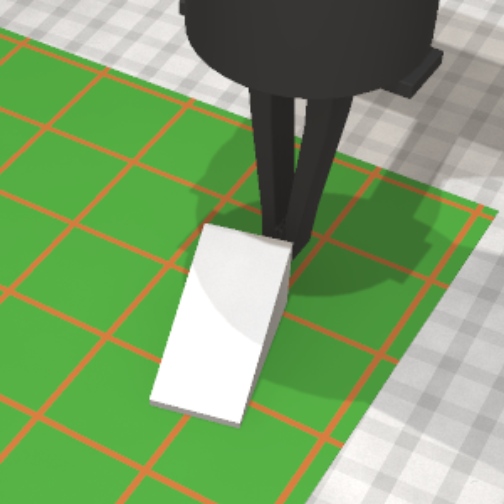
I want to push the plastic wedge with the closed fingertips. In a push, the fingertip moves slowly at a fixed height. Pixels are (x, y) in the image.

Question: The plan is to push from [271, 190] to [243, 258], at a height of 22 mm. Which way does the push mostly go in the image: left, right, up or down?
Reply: down

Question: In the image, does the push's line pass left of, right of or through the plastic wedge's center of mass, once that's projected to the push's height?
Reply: Through it

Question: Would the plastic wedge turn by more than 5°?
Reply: No
